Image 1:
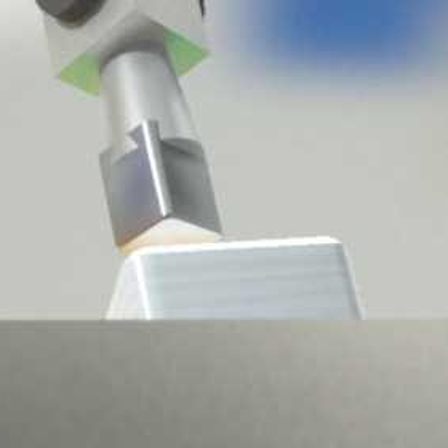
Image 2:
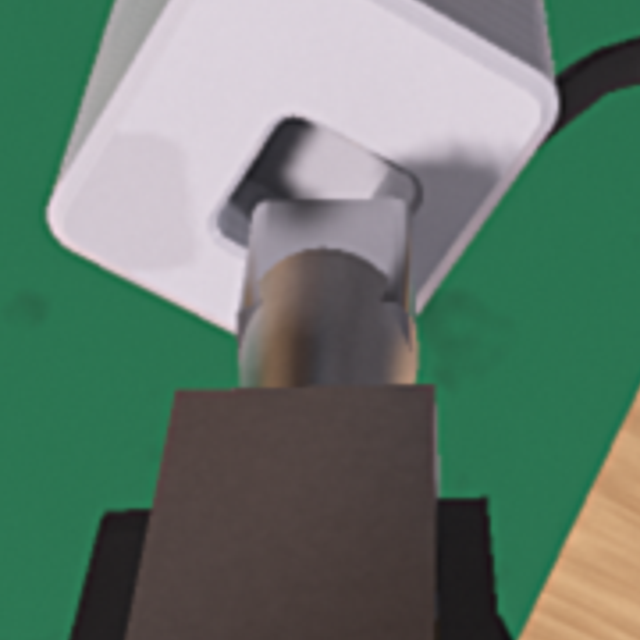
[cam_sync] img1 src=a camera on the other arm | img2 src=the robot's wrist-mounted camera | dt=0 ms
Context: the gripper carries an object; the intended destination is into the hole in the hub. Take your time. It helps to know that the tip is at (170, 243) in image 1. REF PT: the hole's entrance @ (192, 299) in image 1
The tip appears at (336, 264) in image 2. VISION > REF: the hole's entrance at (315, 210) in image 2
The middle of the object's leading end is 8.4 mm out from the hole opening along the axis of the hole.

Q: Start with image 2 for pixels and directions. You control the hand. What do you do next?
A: Turn the object 34 degrees clockwise, as seen from its rear end. Shift the object 1.9 mm to the left. Then slide it straight in.
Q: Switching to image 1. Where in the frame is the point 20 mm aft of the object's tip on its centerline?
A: (145, 123)
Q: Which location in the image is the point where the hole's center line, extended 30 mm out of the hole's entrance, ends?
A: (153, 116)
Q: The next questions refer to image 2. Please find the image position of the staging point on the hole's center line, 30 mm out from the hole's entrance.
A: (297, 423)
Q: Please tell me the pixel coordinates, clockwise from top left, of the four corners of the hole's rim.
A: (285, 111), (423, 187), (342, 304), (207, 233)
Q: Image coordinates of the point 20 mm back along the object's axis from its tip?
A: (322, 415)
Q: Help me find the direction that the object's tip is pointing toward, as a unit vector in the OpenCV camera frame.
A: [-0.03, -0.52, 0.85]
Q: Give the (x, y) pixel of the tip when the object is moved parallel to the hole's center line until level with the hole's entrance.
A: (339, 212)
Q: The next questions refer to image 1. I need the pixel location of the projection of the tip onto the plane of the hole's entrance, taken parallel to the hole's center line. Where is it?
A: (181, 298)
